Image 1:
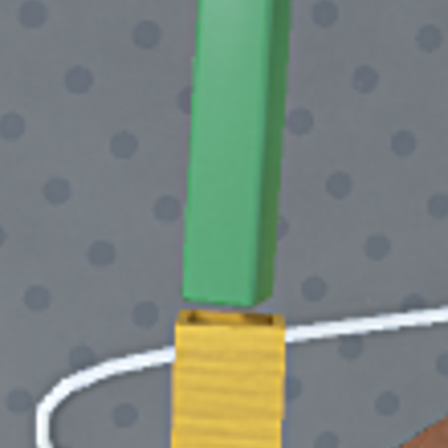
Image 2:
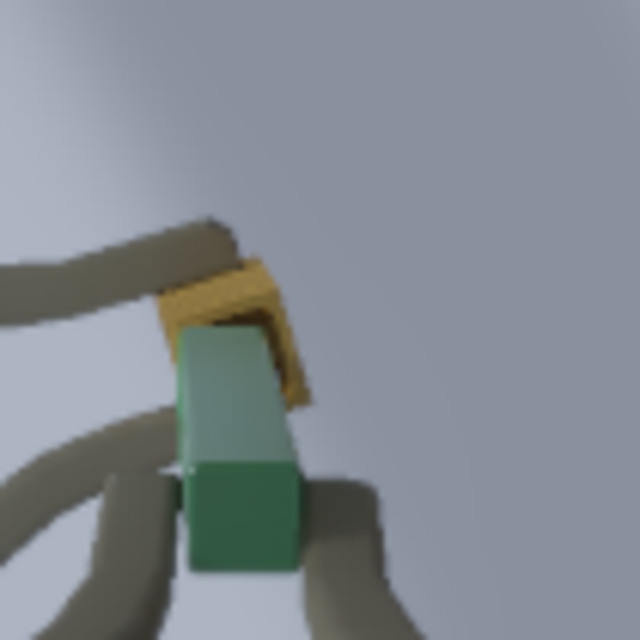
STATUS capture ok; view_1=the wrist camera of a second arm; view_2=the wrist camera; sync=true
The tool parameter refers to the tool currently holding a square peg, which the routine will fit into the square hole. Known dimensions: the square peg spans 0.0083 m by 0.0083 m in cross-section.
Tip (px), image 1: [227, 299]
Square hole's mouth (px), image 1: [231, 318]
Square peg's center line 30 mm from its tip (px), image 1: [244, 25]
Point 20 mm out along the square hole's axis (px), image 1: [238, 138]
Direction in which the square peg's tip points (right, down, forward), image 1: [-0.06, 0.95, 0.32]
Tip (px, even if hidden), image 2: [221, 370]
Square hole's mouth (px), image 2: [238, 364]
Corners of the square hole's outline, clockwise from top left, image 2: [176, 333], [270, 303], [298, 395], [206, 425]
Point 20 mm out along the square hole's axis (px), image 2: [255, 406]
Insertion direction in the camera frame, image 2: [-0.08, -0.23, 0.97]
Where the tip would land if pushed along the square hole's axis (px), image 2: [219, 365]
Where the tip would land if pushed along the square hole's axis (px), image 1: [226, 320]
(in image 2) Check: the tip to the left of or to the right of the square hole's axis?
Left
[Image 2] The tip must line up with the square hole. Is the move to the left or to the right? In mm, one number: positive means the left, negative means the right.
-1.7
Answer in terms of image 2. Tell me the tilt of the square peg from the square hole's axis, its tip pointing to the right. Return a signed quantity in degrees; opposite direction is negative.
2.0
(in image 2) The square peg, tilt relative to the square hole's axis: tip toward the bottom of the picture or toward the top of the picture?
Up
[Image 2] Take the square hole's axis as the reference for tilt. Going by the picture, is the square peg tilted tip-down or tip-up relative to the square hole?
tip-up
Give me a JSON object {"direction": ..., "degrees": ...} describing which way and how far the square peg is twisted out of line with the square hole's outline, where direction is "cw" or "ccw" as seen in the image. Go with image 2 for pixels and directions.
{"direction": "cw", "degrees": 17.4}
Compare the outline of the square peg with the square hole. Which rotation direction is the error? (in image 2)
Clockwise
